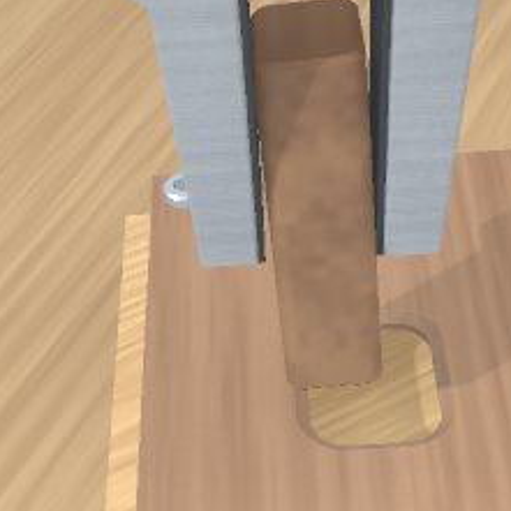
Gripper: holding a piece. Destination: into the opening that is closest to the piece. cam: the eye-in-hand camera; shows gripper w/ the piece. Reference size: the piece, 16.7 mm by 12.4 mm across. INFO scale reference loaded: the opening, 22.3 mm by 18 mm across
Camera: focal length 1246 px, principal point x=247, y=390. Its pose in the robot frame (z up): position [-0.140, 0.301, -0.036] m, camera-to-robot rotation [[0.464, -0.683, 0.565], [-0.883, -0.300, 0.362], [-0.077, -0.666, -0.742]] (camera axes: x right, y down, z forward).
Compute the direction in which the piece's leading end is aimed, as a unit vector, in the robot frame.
[-0.11, -0.09, -0.99]
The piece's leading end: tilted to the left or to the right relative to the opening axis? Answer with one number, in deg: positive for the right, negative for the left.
2
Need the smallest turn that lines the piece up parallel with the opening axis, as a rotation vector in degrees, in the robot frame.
[5, -6, 0]
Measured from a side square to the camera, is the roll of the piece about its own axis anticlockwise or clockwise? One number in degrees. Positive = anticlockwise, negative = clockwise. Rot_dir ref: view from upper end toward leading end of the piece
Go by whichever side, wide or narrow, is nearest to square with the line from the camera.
0
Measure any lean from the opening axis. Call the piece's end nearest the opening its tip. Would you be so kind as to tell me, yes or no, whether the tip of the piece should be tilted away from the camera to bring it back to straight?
Yes
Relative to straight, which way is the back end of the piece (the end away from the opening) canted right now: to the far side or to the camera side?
Far side
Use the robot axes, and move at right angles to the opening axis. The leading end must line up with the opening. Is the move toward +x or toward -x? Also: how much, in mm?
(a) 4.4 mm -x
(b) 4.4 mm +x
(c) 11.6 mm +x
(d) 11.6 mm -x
b
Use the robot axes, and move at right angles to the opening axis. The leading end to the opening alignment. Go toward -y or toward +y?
-y
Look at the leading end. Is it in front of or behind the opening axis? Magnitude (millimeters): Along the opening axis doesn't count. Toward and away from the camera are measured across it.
in front, 2.4 mm
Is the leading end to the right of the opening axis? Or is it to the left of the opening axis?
left
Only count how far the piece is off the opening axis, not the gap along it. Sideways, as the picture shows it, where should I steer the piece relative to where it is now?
Further right
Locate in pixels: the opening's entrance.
x=371, y=376
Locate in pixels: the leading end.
x=331, y=349
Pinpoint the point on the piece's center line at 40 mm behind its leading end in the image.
x=309, y=71
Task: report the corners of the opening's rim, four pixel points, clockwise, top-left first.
x=302, y=323, x=427, y=315, x=446, y=433, x=311, y=442
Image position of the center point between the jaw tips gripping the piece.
x=317, y=220
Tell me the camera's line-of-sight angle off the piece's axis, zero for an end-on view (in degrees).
52°
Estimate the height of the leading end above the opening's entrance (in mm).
8.0 mm
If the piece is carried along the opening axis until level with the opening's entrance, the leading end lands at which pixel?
x=333, y=389
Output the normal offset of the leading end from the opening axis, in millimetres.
5.8 mm
